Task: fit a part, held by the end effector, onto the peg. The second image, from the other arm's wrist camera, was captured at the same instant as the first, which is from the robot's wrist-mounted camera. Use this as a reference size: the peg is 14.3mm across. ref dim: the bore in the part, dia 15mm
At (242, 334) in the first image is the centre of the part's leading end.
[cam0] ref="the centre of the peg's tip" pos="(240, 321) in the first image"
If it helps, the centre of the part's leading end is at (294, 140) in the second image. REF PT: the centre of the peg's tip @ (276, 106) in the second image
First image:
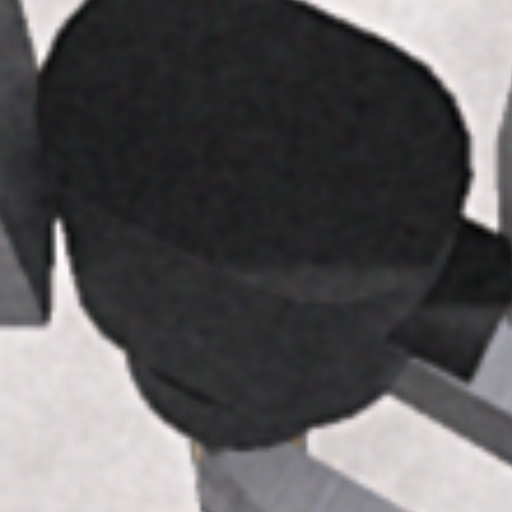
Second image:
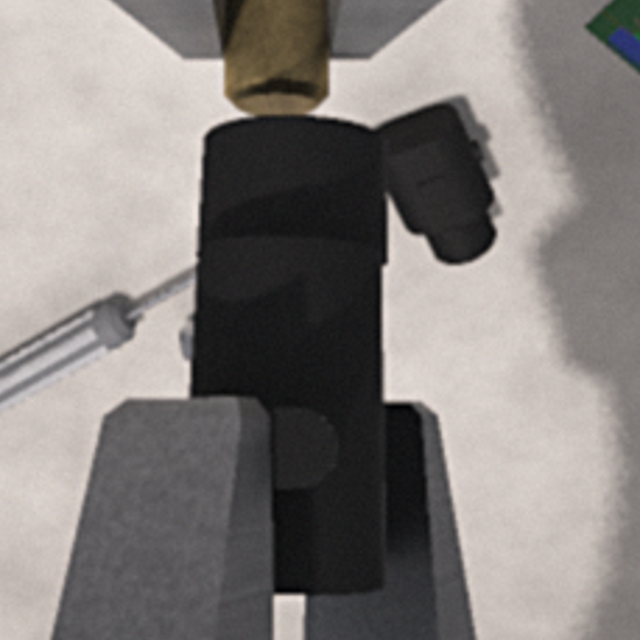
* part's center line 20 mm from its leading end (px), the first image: (246, 266)
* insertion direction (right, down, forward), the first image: [0.00, 0.38, 0.93]
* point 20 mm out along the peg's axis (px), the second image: (276, 258)
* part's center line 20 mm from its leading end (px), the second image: (291, 298)
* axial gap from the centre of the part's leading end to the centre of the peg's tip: 5.1 mm
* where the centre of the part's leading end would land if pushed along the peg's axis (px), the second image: (294, 102)
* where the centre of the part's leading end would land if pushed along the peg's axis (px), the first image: (243, 349)
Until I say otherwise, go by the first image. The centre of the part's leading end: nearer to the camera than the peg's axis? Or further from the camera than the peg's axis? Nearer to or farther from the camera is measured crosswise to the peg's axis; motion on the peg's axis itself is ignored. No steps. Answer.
nearer
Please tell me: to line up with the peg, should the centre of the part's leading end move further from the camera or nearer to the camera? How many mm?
further, 3.0 mm
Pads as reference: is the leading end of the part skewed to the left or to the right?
left
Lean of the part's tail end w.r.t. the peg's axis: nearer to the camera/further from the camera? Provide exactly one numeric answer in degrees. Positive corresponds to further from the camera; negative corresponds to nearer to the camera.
0.4
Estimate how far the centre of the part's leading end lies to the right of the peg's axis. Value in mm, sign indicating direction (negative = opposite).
0.1
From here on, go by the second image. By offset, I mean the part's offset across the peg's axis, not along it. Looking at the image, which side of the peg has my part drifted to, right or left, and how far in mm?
Right, 2.4 mm
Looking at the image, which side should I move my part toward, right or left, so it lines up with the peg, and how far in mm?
Left, 2.4 mm
